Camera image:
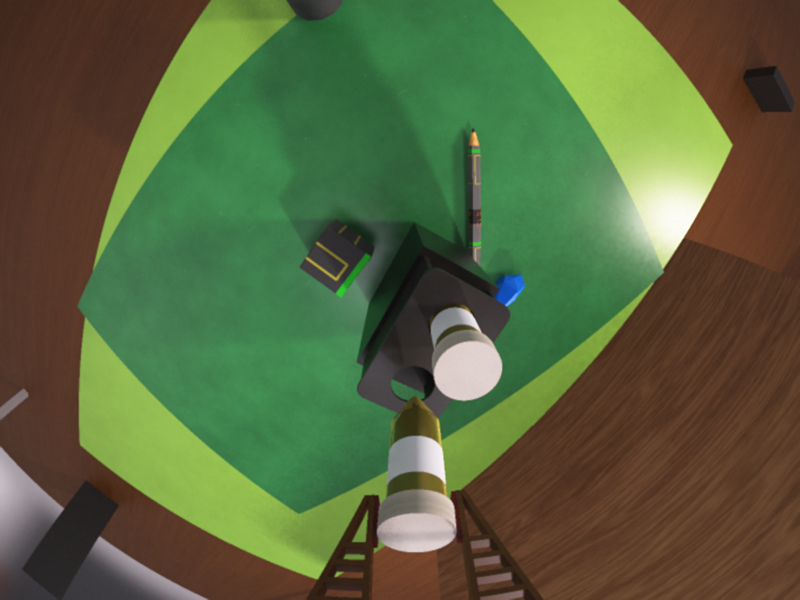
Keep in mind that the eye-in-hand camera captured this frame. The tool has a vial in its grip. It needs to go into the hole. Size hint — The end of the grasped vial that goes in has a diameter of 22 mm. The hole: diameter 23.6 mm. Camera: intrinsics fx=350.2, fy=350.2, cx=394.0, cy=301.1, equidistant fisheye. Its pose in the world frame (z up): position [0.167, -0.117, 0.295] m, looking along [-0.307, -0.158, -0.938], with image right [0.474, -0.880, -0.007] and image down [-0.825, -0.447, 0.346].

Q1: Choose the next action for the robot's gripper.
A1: Shift the vial 1.8 mm towards the camera. Then slide it straight in.
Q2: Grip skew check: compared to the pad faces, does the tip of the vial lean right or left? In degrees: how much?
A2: 2° right
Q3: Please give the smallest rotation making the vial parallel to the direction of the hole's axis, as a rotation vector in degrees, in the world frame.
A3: [1, 1, 0]
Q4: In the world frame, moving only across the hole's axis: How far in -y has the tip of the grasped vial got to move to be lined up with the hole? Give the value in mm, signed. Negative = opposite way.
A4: -1.2
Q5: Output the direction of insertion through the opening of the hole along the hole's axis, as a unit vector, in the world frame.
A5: [0.00, 0.00, -1.00]
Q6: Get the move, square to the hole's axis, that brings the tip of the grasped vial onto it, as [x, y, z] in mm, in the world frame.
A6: [1.4, 1.2, 0.0]
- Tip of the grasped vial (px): (414, 400)
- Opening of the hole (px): (413, 385)
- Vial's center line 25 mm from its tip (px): (415, 433)
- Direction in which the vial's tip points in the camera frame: [0.04, -0.35, 0.94]
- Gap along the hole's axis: 11.9 mm
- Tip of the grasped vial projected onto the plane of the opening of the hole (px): (413, 387)
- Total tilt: 2°
